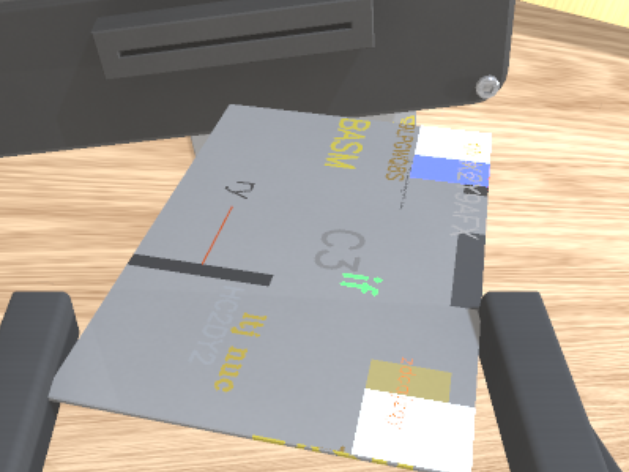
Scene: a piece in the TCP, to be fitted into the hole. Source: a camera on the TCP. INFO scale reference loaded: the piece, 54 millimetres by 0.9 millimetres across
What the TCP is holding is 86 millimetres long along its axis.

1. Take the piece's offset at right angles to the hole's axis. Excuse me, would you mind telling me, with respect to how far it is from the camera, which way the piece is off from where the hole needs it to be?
Too far from the camera
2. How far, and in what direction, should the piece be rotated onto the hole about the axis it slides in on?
7 degrees counterclockwise
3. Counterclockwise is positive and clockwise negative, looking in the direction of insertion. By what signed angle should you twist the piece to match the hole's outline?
+7°
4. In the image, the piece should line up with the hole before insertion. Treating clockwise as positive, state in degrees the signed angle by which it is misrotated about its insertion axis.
+7°
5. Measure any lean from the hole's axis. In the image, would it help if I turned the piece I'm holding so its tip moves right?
No
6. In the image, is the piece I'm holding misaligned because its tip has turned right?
Yes
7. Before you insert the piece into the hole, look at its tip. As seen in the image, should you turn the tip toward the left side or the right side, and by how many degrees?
The left side, 13 degrees
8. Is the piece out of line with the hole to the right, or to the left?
right
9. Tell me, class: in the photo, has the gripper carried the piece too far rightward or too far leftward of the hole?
It has carried it too far rightward.
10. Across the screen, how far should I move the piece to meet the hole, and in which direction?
26.6 mm to the left
